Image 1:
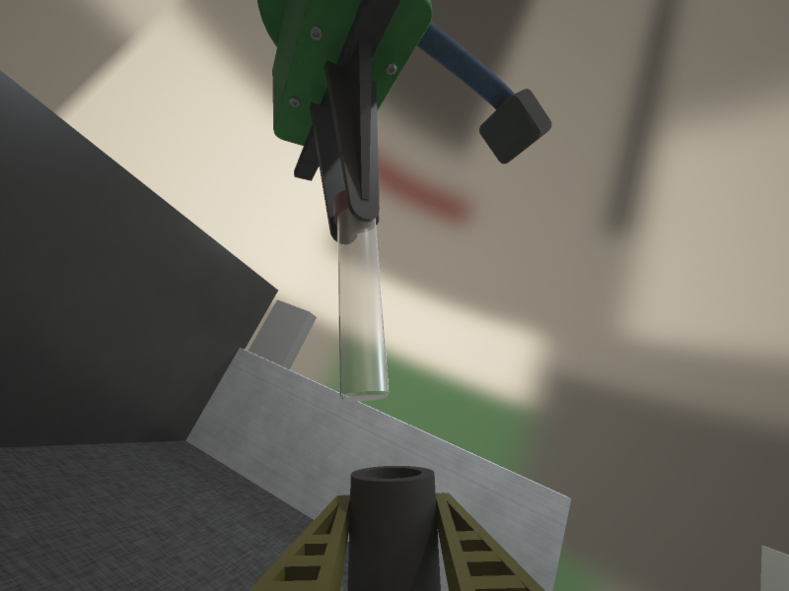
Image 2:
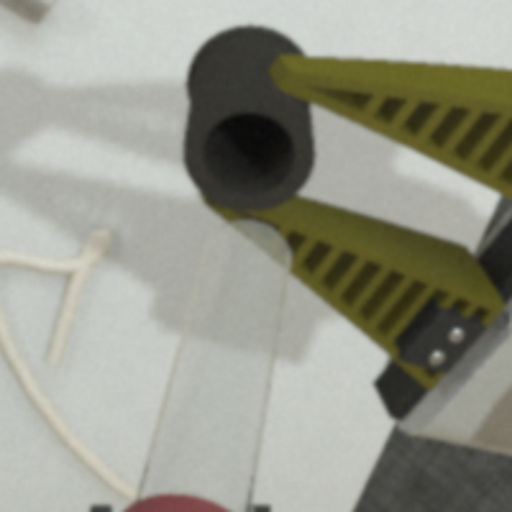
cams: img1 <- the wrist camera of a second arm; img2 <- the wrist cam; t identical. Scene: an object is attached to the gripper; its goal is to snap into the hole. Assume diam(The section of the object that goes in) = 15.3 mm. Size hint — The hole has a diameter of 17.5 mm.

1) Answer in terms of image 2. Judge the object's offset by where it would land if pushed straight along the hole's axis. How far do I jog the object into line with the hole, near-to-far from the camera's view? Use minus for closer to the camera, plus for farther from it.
-9.7 mm

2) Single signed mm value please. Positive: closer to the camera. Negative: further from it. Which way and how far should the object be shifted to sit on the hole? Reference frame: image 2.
9.7

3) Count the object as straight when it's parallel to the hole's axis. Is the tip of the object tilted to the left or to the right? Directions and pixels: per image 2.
The tip is tilted to the right.
